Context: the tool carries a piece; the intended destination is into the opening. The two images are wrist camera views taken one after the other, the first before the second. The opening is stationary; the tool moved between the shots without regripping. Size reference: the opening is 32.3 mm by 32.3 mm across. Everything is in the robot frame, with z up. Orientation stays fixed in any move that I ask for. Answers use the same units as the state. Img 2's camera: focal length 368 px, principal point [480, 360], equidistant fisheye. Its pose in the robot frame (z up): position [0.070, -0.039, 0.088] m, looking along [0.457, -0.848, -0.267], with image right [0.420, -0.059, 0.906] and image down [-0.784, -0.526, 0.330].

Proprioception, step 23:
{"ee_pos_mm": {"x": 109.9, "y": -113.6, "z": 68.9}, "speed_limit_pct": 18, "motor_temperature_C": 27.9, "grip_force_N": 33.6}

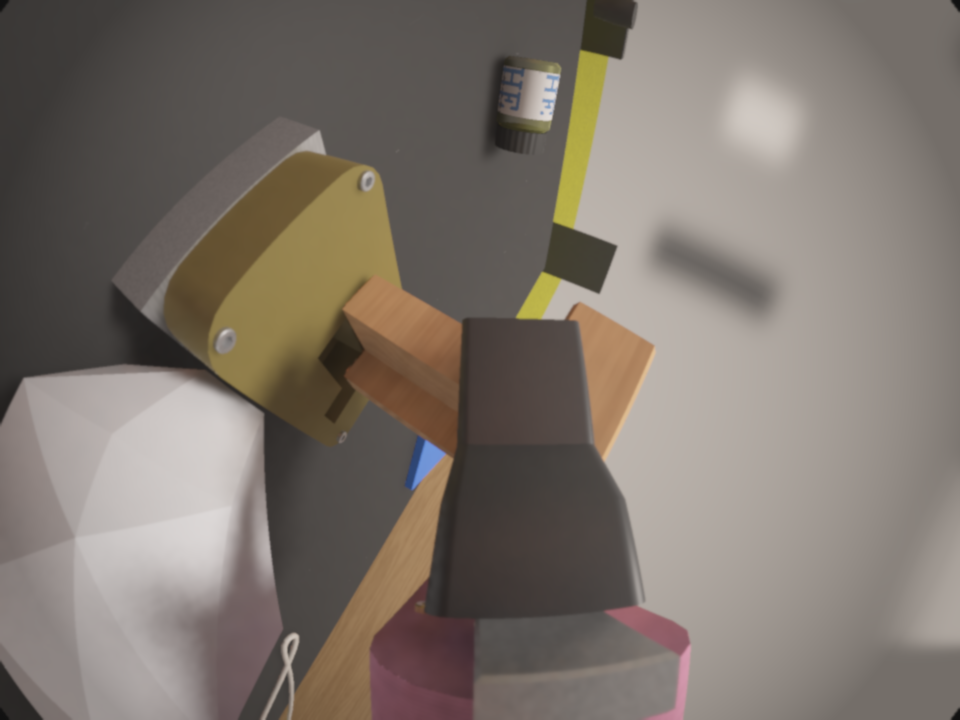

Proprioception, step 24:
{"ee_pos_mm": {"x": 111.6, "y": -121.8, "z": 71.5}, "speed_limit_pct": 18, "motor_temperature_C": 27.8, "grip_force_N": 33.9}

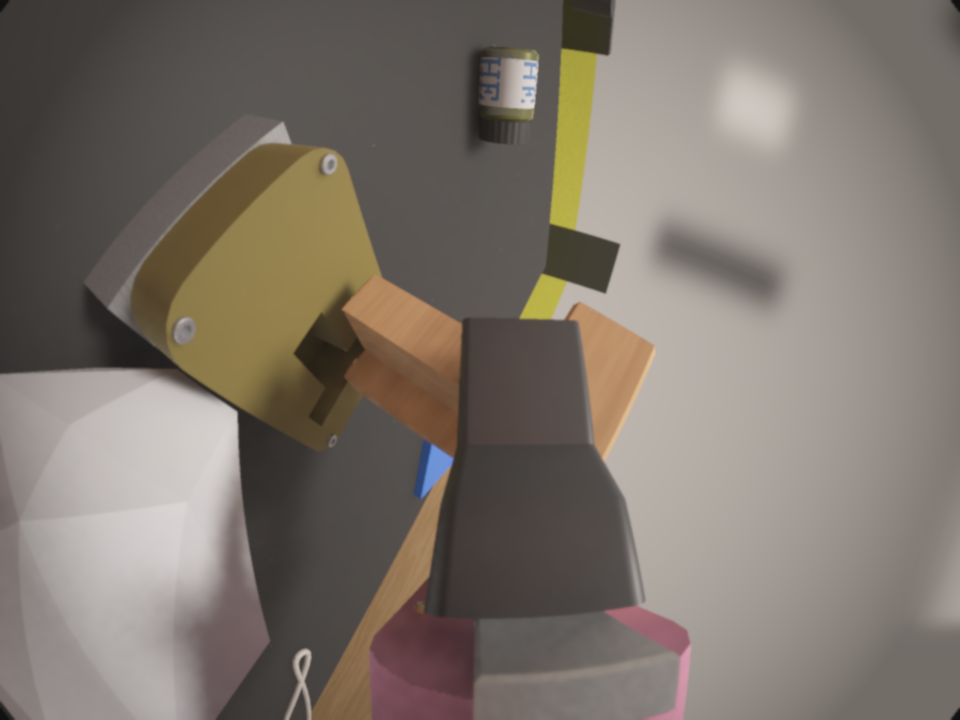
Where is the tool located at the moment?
{"x": 111.6, "y": -121.8, "z": 71.5}
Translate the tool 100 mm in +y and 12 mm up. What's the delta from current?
{"x": 0.0, "y": 100.0, "z": 12.0}
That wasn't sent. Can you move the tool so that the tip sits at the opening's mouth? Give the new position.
{"x": 96.6, "y": -123.3, "z": 66.5}
